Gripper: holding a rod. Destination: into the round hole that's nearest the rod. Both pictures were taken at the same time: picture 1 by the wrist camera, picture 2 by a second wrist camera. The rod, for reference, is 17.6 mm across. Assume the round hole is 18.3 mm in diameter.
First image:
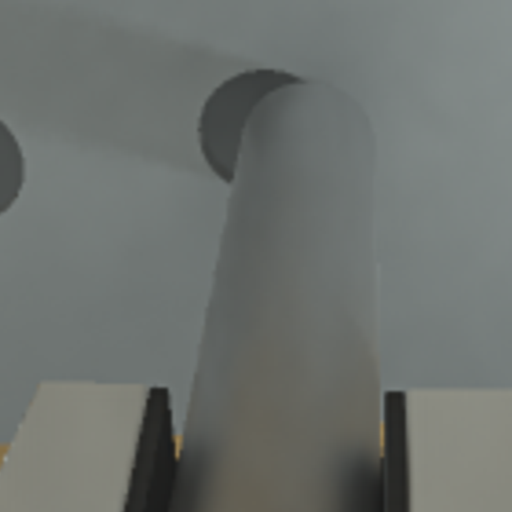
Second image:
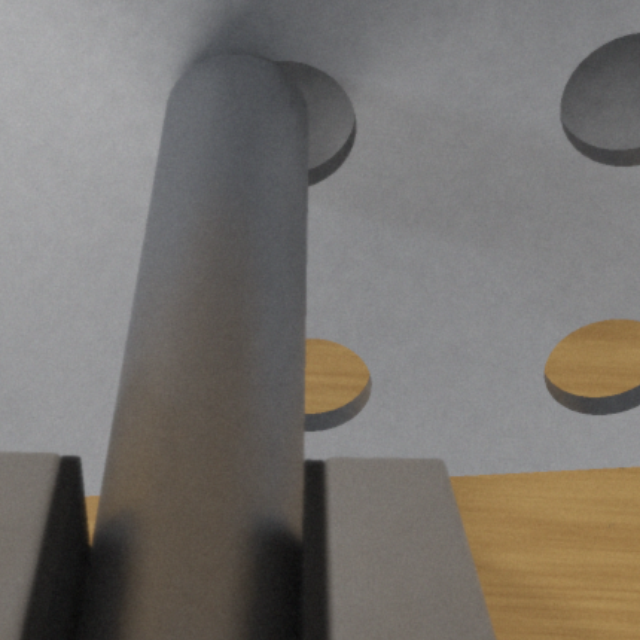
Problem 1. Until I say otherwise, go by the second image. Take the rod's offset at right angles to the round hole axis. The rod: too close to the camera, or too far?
Too close
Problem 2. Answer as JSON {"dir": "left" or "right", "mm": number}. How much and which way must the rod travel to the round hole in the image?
{"dir": "right", "mm": 6}
